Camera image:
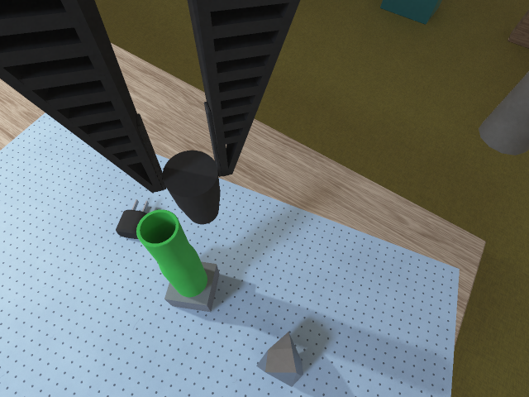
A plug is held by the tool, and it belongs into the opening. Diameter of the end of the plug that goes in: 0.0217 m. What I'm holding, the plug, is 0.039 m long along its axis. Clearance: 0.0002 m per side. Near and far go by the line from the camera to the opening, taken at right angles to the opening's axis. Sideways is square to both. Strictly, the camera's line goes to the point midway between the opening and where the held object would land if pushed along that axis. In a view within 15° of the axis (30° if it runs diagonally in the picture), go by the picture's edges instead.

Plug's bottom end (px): (203, 209)
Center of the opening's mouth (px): (158, 227)
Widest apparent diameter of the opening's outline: 37 px
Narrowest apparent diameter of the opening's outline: 30 px
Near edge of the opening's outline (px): (163, 241)
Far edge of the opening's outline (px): (152, 213)
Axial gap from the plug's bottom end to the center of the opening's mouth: 30 mm
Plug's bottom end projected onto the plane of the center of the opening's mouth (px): (209, 233)
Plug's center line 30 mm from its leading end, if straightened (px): (194, 177)
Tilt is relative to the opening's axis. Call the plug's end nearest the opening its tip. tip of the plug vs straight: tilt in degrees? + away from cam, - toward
+5°
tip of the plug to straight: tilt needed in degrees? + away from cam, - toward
-5°
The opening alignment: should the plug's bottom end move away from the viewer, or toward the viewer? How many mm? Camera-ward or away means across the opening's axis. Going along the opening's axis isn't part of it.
Away, 19 mm
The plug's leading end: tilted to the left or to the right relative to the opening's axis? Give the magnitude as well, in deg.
Right, 2 deg
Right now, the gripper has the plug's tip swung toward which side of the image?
Right
